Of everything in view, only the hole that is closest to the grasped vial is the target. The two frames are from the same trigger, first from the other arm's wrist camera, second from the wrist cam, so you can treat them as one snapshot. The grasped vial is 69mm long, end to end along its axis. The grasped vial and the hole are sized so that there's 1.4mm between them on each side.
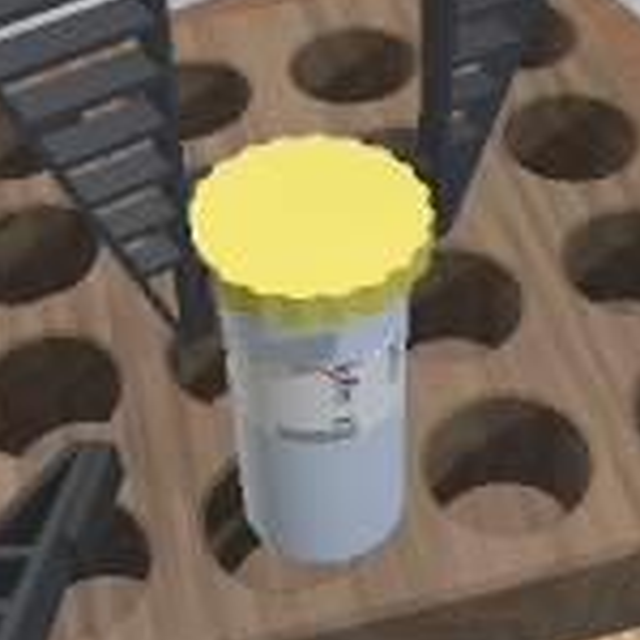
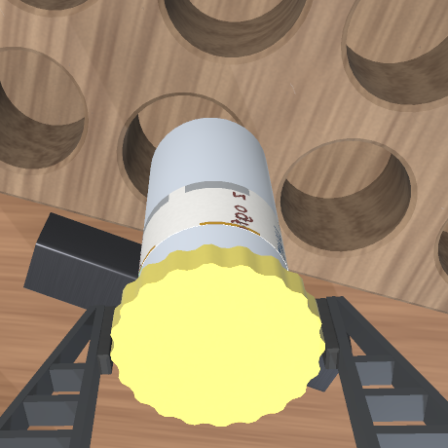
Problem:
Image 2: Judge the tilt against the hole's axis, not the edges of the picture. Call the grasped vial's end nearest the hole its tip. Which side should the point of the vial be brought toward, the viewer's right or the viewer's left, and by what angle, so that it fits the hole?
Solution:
The viewer's right, 4°
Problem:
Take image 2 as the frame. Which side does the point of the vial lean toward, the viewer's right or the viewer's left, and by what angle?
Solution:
The viewer's left, 4°
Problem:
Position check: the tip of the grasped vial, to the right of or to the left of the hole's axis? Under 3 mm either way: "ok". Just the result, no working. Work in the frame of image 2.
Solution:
Right
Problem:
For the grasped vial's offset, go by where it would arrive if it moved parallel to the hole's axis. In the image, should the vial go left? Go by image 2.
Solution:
Yes
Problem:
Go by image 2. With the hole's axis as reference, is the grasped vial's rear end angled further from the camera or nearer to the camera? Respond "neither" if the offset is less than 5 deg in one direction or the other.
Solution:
neither
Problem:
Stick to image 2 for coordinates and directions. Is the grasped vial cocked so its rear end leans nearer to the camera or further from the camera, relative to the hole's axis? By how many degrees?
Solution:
Nearer, 1 deg
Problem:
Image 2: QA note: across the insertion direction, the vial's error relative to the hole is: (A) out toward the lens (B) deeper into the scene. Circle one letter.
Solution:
B
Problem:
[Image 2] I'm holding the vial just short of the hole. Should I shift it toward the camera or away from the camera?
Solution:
I should shift it toward the camera.
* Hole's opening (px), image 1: [288, 512]
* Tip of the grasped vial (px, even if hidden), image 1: [323, 499]
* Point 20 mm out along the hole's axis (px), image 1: [274, 447]
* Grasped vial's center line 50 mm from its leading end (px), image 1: [313, 306]
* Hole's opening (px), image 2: [183, 157]
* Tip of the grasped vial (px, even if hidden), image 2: [208, 170]
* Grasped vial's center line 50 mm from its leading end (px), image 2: [212, 286]
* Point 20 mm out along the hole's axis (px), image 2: [175, 195]
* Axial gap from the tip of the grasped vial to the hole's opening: 2.1 mm
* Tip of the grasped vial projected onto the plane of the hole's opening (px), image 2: [208, 167]
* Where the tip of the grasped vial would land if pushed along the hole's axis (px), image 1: [324, 506]
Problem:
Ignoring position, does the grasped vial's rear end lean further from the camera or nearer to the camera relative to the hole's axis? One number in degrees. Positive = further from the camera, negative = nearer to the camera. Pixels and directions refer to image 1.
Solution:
+2
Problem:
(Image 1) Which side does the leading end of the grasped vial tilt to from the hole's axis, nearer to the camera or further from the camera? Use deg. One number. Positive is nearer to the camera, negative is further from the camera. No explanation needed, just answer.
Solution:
+2
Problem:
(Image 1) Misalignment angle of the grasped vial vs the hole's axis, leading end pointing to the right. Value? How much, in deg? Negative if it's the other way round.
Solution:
-4
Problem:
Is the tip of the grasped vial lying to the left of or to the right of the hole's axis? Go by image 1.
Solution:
Right
